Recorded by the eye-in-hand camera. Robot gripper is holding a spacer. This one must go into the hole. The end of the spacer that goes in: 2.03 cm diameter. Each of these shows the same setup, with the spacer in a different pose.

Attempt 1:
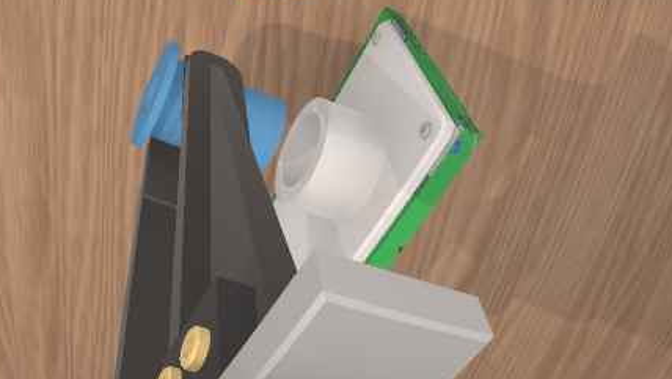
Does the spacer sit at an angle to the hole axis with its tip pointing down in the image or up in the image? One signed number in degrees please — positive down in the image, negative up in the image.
0
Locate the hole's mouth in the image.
(300, 149)
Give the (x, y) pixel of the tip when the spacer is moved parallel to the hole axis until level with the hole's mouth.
(300, 149)

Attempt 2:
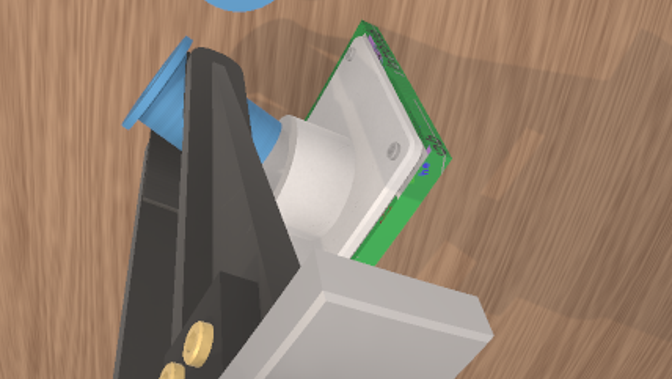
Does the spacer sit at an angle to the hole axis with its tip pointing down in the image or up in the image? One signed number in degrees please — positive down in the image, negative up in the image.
+15
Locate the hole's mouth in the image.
(270, 167)
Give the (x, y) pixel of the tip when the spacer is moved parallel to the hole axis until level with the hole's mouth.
(274, 161)

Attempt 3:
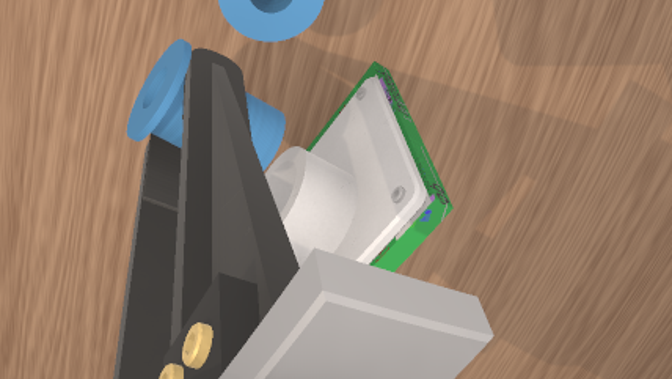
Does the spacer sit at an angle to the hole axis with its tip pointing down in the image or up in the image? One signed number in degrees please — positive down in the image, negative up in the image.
0
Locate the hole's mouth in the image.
(273, 195)
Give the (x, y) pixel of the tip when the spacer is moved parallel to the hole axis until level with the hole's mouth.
(292, 162)

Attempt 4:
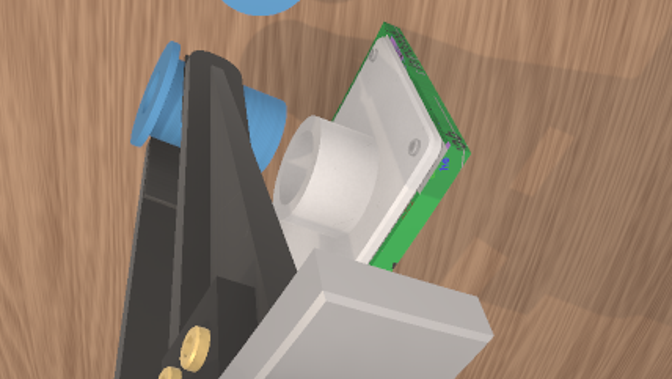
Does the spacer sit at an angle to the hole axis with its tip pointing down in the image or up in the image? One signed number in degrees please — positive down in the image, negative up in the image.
+1
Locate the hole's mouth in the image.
(295, 167)
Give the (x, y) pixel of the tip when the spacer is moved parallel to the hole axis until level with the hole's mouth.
(304, 150)

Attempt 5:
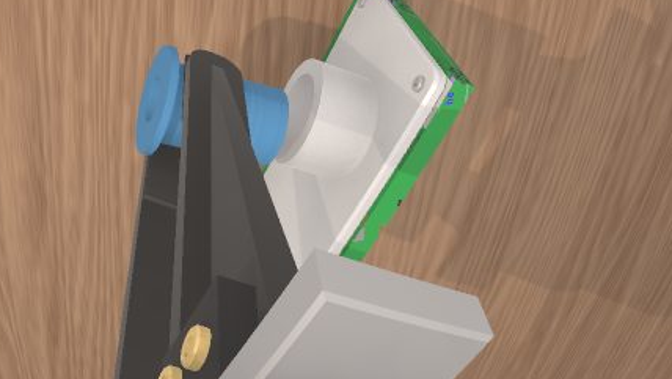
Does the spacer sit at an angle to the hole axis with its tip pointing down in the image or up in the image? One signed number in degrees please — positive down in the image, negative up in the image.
-4
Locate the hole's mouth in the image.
(295, 110)
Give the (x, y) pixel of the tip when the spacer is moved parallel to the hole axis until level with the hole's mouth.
(290, 133)

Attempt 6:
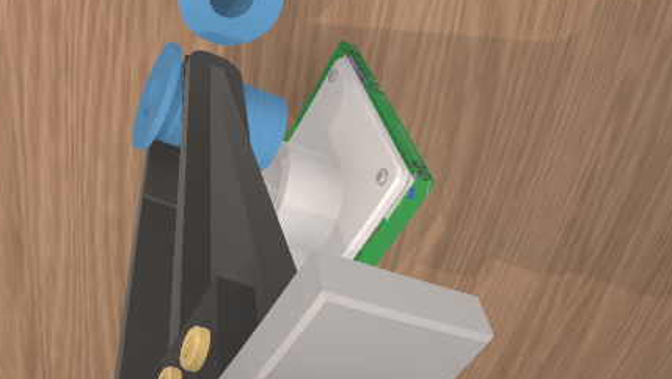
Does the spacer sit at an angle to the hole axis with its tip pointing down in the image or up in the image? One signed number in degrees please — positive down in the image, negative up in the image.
0
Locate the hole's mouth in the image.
(263, 190)
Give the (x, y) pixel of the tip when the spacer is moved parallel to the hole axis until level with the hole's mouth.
(293, 142)

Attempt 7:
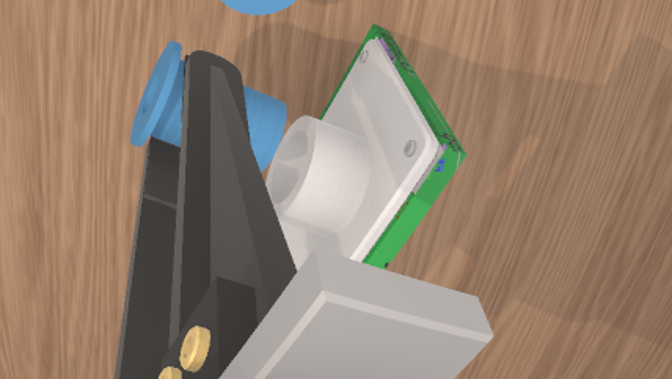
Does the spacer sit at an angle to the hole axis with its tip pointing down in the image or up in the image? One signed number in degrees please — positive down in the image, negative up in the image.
+1
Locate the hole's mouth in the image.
(288, 166)
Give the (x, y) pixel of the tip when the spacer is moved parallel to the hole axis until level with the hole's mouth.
(298, 149)

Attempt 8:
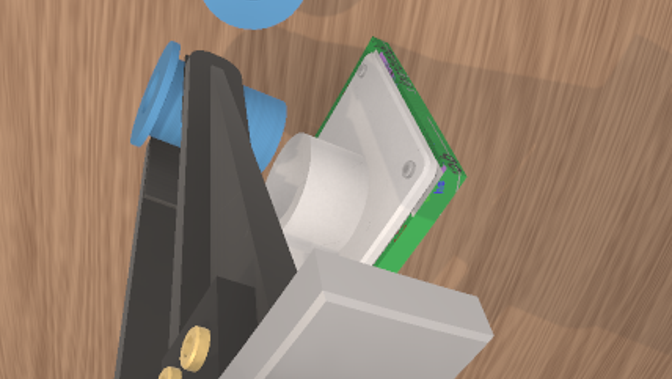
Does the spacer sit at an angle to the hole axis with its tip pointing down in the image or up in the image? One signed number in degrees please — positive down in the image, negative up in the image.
0
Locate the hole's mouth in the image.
(283, 185)
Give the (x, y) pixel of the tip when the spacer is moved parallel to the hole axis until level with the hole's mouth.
(295, 148)
